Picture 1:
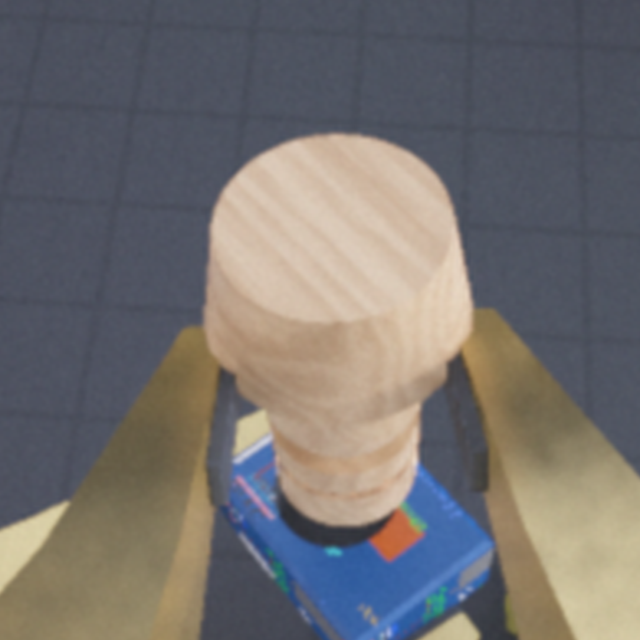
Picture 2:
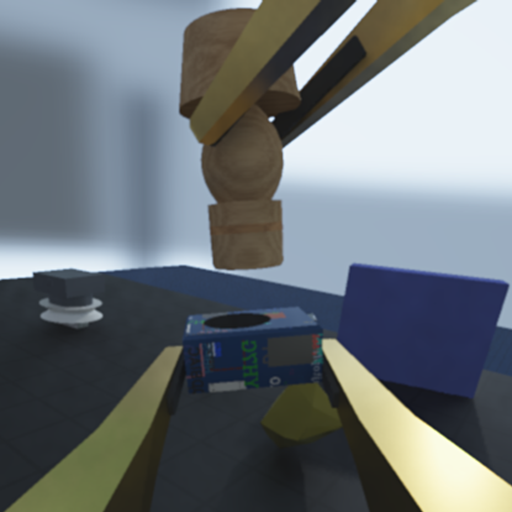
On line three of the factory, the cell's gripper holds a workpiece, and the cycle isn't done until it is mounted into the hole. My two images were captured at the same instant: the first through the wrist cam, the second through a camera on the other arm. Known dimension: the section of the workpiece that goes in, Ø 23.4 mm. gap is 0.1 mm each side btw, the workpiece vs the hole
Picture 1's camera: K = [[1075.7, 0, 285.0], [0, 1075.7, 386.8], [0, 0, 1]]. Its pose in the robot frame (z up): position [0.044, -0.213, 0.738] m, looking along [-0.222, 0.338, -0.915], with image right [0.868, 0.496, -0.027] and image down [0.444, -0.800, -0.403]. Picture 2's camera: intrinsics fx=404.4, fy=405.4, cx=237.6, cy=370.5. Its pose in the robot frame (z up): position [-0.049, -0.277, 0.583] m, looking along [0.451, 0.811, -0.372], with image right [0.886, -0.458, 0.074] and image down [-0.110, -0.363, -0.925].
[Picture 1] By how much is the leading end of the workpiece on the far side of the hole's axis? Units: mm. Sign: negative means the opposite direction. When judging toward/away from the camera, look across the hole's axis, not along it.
-4.4
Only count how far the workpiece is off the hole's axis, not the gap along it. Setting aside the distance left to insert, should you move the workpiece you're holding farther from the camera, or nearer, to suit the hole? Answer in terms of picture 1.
Farther
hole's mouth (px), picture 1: (336,489)
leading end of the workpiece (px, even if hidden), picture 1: (346,465)
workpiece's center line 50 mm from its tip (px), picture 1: (335,288)
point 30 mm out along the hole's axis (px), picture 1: (329,408)
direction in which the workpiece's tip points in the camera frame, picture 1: [0.08, 0.52, 0.85]
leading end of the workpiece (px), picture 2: (248,266)
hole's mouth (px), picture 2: (237,320)
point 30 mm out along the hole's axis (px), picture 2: (231,229)
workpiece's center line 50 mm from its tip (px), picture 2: (238,88)
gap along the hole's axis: 18.0 mm
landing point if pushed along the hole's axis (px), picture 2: (251,319)
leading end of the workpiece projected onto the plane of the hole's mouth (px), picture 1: (348,510)
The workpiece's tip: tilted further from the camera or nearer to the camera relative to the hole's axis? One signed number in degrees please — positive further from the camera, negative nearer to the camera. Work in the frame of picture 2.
0.0
